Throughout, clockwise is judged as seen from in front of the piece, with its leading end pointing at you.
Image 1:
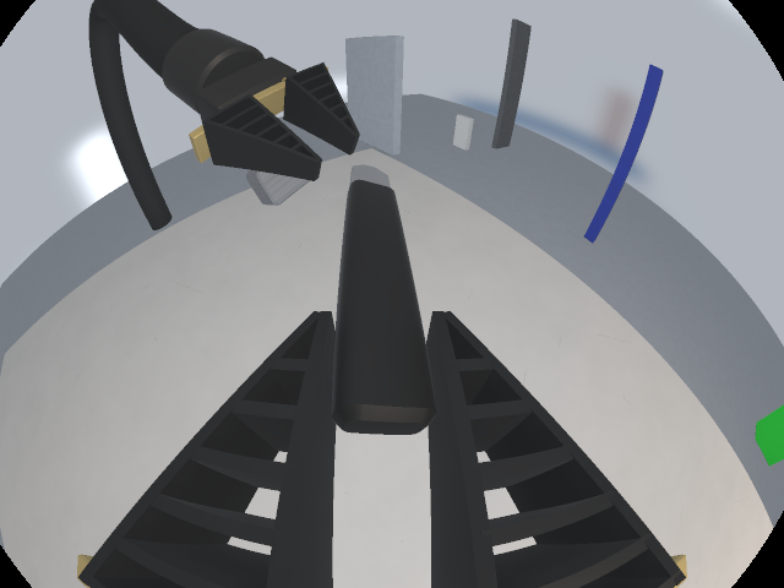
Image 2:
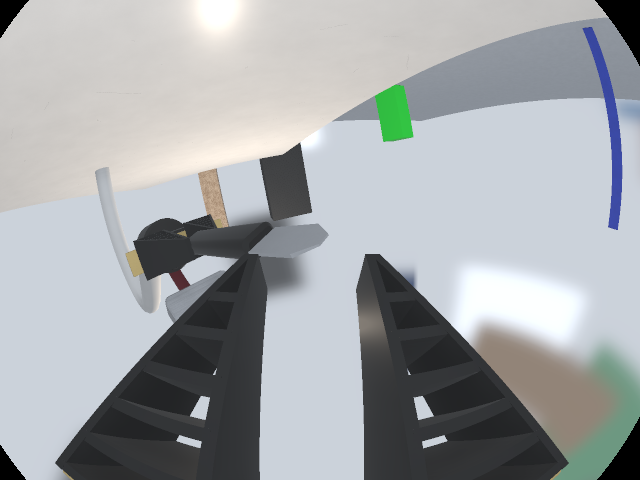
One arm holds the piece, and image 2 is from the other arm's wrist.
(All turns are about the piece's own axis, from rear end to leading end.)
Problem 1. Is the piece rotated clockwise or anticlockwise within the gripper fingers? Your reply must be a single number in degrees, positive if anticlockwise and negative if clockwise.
18
